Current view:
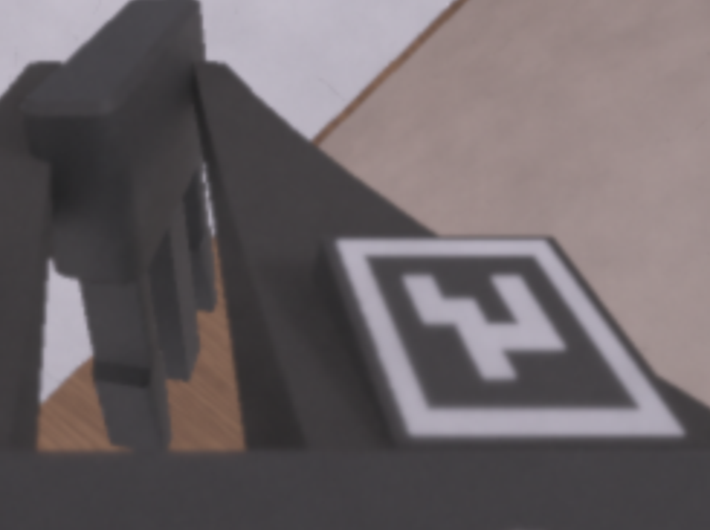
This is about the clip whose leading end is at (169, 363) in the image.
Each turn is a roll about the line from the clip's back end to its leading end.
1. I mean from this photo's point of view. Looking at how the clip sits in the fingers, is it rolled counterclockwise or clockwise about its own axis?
clockwise
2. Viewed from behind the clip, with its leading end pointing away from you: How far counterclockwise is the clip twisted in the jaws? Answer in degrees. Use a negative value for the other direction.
-20
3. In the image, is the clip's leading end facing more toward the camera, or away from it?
away
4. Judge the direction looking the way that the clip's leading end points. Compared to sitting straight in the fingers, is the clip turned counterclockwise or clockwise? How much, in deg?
20 degrees clockwise
